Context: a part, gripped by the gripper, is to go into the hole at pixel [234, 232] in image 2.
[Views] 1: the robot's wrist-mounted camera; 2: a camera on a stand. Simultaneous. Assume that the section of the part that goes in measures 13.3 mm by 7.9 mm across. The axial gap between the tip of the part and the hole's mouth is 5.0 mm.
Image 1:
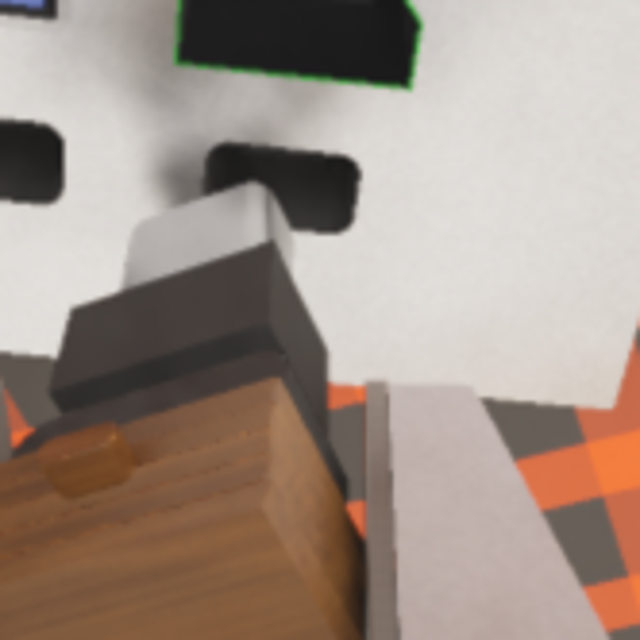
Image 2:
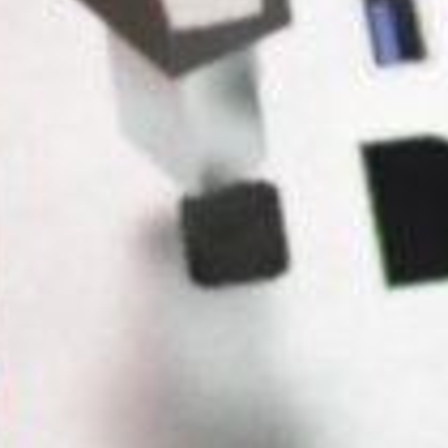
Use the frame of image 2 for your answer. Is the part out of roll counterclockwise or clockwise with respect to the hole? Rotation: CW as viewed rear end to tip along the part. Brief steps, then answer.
Across its tip, its midline runs from (154, 165) to (232, 128)
Matched to the hole, that would run from (147, 152) to (239, 140)
So it's rolled about 28° counterclockwise
=> Counterclockwise

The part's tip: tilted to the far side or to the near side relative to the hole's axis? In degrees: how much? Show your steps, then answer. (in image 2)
If it were straight, the part would be seen about 54° from end-on
It's seen about 54° from end-on
Its rear end leans 54 - 54 = 0°
=> 0 degrees

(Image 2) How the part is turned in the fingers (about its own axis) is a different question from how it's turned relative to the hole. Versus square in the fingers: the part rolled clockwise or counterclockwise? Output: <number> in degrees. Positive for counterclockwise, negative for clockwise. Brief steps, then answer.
Across its tip, its midline runs from (154, 165) to (232, 128)
Square in the fingers, that would run from (147, 156) to (238, 137)
So it's rolled about 21° counterclockwise
=> 21

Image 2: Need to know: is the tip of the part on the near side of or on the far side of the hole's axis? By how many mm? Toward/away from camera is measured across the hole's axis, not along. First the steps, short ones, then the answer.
Image 2: tip at (193, 146), hole at (234, 232)
Image 1: tip at (213, 236), hole at (281, 189)
Let g be the gap along the axis, d the offset away from image 2's camera, and s the offset to the right in image 2
s ≈ -2.4 mm
In image 2 it looks 7.3 mm out along the axis: 0.79 g + 0.61 d = 7.3
In image 1 it looks -5.6 mm across the axis (right is positive): -1.0 d + 0.05 s = -5.6
Solving: g = 5.0 mm, d = 5.5 mm
=> 5.5 mm to the far side

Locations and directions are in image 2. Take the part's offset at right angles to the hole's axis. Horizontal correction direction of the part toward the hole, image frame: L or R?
R
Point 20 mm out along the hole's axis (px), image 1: (272, 319)
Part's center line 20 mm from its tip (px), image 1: (194, 376)
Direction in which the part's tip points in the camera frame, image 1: [0.00, -0.58, 0.82]
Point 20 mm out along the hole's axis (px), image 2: (209, 29)
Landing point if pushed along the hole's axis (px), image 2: (199, 195)
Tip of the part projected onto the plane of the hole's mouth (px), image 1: (217, 206)
